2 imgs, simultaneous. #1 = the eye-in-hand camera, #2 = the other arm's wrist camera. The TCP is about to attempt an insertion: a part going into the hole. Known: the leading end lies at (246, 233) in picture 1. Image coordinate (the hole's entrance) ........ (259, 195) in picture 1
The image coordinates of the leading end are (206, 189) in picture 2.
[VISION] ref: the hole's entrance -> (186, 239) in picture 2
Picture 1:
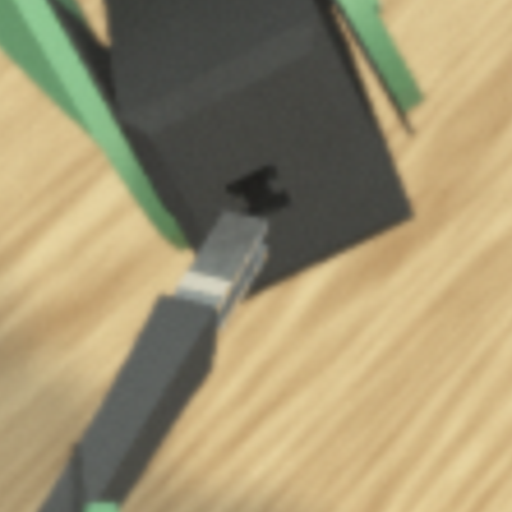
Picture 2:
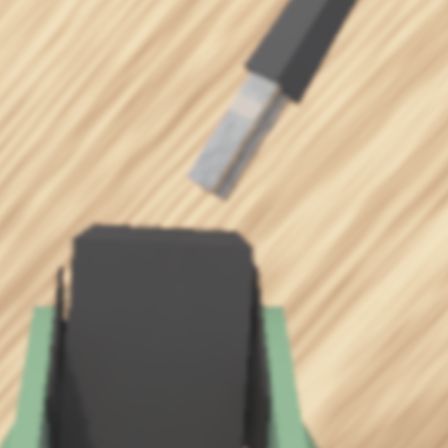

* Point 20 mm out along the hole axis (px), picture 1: (288, 312)
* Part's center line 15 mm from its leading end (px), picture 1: (174, 352)
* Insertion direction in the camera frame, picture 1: [-0.01, -0.59, 0.81]
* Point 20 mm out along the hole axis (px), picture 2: (198, 42)
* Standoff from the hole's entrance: 5 mm
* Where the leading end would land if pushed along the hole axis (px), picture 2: (203, 240)
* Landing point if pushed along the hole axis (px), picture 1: (239, 205)
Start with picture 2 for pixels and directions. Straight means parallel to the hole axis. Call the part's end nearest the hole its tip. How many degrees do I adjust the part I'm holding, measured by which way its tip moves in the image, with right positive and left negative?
29°
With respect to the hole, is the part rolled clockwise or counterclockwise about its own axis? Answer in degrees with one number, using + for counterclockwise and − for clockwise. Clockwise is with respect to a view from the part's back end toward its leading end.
-29
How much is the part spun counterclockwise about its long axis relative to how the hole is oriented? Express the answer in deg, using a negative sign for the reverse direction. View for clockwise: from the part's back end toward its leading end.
-29
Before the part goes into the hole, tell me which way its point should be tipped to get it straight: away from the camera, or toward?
Toward
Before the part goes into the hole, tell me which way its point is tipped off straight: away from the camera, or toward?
Away
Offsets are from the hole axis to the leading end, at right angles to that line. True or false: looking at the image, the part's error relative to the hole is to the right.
True
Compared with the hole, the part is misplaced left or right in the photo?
Right
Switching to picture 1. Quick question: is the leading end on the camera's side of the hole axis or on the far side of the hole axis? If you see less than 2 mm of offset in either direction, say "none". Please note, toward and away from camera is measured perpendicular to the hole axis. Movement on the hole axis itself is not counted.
none
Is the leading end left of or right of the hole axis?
Left
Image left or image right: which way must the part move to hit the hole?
Image right
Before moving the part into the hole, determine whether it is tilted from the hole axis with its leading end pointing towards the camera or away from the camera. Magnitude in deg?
6° towards
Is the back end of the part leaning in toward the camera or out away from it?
away
